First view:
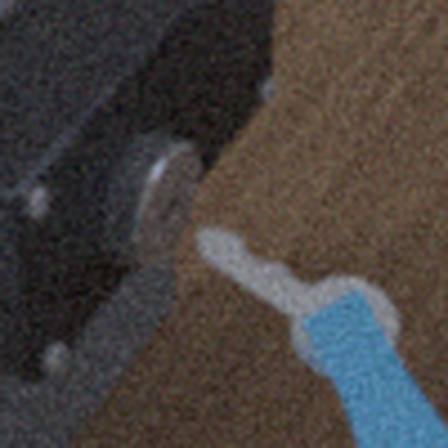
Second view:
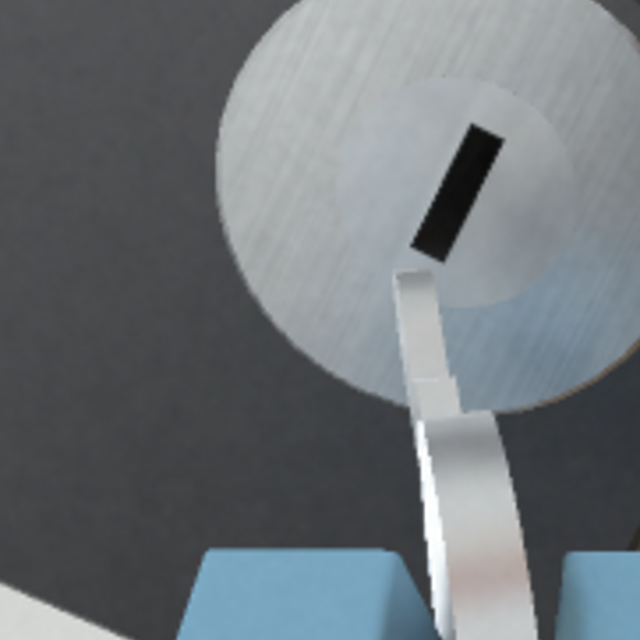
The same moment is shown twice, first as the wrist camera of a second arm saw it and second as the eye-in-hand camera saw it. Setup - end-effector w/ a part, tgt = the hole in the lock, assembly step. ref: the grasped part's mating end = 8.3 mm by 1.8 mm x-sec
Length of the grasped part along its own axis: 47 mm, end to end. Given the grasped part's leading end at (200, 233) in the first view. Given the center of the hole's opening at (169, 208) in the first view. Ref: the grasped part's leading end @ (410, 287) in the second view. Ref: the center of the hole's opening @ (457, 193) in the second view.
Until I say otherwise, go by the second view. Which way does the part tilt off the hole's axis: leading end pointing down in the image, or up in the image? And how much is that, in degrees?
up, 10°
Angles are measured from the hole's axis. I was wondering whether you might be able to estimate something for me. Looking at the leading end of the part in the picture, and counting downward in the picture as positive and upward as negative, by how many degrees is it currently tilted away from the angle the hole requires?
-10°
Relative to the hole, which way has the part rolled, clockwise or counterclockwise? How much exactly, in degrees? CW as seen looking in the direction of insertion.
counterclockwise, 29°
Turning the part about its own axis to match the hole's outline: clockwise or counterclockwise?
clockwise
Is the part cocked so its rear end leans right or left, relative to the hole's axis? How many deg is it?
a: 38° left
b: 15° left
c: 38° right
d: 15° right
d
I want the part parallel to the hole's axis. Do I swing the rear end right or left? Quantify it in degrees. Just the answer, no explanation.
left, 15°
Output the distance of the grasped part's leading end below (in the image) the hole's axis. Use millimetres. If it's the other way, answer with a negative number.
+3.0
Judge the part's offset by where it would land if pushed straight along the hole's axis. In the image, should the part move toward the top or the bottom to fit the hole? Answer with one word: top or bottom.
top
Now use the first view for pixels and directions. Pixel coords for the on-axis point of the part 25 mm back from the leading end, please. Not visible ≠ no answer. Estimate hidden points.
(299, 299)
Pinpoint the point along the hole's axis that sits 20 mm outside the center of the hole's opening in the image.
(253, 239)
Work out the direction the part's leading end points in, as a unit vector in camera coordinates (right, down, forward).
[-0.83, -0.56, 0.02]
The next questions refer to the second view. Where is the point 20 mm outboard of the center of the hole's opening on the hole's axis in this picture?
(385, 293)
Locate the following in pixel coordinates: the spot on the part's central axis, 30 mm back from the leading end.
(469, 593)
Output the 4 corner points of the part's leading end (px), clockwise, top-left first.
(391, 269), (425, 265), (429, 304), (395, 308)
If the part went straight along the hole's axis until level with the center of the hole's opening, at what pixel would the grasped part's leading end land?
(442, 241)
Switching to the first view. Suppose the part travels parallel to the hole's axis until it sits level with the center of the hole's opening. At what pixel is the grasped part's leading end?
(161, 218)
